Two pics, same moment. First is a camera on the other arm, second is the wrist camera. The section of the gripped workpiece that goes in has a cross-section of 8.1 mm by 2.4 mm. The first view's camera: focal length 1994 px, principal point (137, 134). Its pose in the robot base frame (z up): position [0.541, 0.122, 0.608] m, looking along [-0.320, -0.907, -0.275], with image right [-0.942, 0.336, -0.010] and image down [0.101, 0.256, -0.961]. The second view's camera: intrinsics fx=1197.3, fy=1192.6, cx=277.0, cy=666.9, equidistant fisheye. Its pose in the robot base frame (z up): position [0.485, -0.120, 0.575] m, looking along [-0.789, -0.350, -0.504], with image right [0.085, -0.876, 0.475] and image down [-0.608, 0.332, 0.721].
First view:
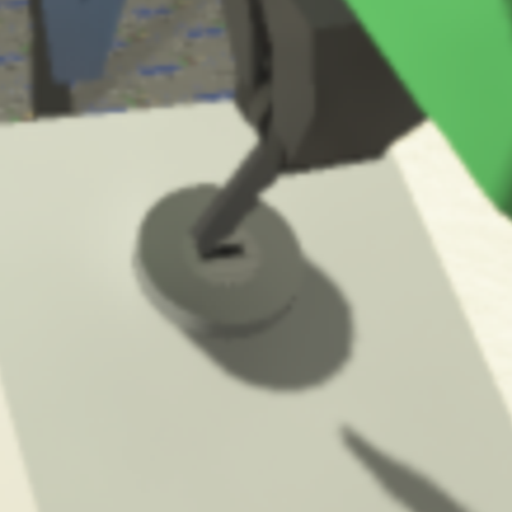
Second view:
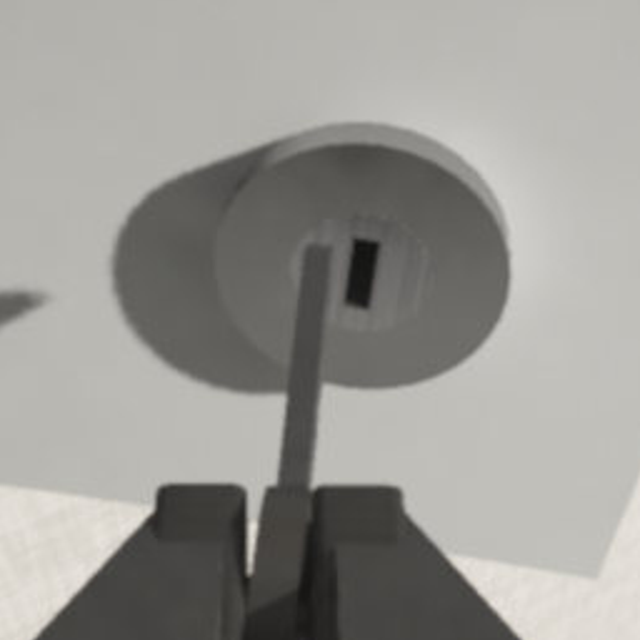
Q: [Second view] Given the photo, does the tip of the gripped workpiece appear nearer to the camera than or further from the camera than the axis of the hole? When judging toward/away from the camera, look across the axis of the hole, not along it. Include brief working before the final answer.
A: The second view: tip at (320, 252), hole at (361, 274)
The first view: tip at (201, 248), hole at (221, 252)
Let g be the gap along the axis, d the offset away from the second view's camera, and s the offset to the right in the second view
s ≈ -4.2 mm
In the second view it looks -1.4 mm out along the axis: 0.54 g + 0.84 d + 0.03 s = -1.4
In the first view it looks -3.3 mm across the axis (right is positive): 0.84 d - 0.54 s = -3.3
Solving: g = 8.0 mm, d = -6.6 mm
So: nearer
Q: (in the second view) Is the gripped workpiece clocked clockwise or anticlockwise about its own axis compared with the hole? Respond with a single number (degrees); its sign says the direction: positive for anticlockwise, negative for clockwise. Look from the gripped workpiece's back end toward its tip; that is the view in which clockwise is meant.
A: 5
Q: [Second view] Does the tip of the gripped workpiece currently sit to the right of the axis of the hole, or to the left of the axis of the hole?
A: left
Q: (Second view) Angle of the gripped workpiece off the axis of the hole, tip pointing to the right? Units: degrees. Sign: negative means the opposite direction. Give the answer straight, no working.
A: -4
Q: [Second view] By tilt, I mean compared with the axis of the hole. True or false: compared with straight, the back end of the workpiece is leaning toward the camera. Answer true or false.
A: false
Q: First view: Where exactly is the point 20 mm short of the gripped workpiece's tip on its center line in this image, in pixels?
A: (261, 170)
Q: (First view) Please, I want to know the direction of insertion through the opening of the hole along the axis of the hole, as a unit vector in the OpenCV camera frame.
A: [-0.19, 0.62, 0.76]
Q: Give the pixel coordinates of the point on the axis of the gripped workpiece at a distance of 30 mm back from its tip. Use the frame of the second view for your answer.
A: (288, 546)
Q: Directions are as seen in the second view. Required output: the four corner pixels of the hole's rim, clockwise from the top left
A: (353, 237), (380, 241), (369, 310), (342, 305)
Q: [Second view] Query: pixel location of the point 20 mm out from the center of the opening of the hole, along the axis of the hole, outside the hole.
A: (342, 396)
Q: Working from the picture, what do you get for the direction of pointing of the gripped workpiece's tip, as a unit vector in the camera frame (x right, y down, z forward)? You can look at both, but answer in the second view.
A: [0.10, -0.94, 0.33]
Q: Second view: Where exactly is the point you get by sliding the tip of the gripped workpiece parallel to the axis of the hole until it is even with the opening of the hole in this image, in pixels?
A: (329, 211)
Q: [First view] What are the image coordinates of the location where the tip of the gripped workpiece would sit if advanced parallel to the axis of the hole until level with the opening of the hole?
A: (191, 275)
